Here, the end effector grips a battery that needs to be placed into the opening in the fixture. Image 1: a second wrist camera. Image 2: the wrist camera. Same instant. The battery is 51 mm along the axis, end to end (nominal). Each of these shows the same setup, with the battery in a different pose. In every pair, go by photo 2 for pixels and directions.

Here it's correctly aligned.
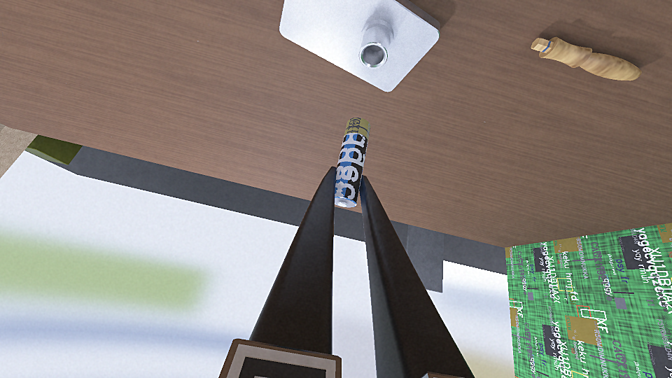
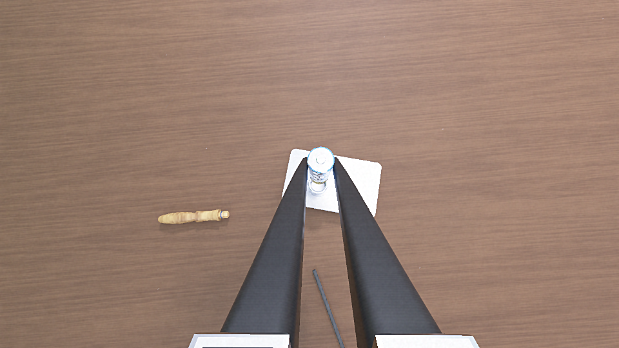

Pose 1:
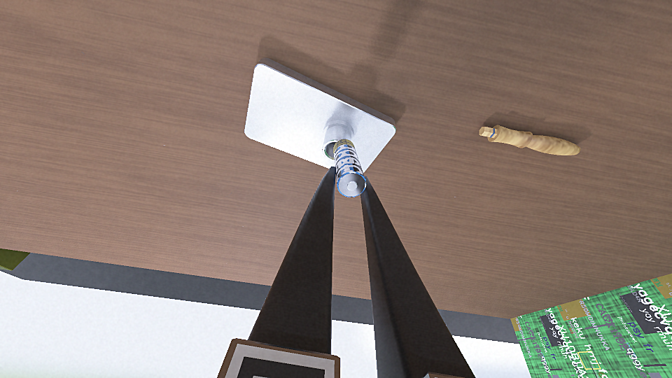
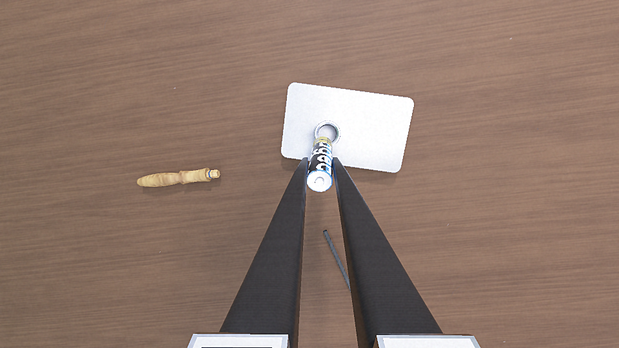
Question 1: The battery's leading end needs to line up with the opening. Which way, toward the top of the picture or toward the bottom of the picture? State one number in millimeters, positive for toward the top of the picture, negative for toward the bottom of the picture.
9
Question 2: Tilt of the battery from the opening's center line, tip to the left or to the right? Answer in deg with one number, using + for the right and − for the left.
2
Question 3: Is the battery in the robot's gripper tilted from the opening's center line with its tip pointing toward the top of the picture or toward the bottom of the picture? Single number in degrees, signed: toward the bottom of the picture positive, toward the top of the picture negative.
-21
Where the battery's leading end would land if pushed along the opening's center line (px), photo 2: (322,145)
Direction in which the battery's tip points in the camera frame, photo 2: [0.08, -0.51, 0.86]

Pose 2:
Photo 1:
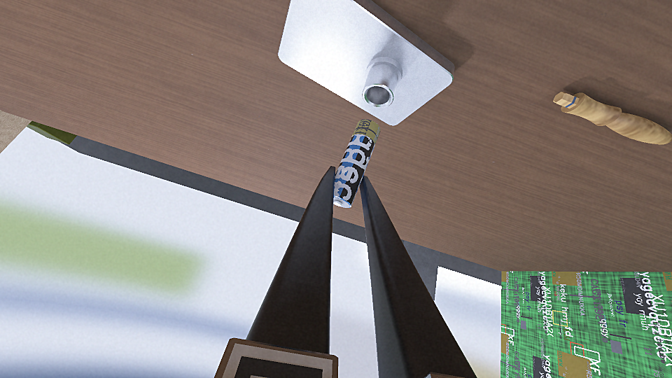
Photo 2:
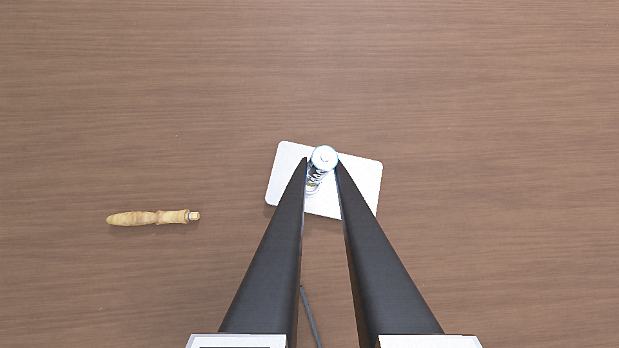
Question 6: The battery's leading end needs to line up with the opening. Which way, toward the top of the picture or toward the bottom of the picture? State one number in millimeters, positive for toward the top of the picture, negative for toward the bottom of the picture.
0
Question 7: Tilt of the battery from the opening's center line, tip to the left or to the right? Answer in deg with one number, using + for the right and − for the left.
-5
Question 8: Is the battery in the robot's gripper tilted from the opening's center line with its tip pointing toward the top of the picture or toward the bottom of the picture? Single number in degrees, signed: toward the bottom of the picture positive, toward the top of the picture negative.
2
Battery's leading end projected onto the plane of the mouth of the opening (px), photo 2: (309,182)
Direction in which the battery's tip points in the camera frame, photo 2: [-0.15, 0.22, 0.96]
